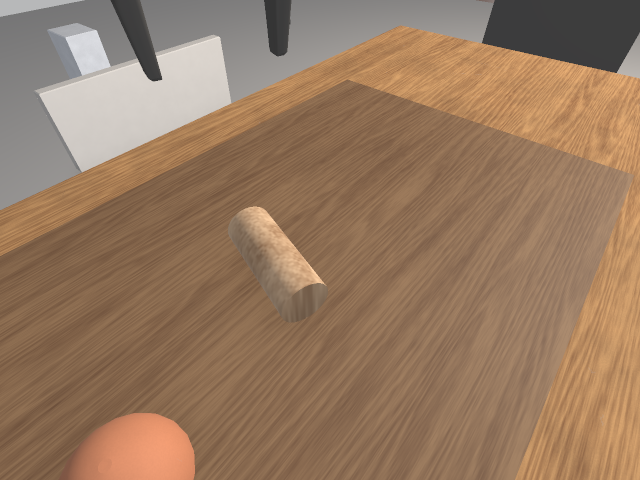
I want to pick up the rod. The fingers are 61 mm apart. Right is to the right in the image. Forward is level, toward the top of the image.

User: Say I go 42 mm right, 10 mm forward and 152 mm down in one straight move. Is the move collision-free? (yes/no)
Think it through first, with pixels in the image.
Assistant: Path of the gripper's tip: (220, 64) to (307, 251)
Height above the table: 141 mm to -11 mm
After 112 mm, a finger hits the rod at (249, 224).
Answer: no
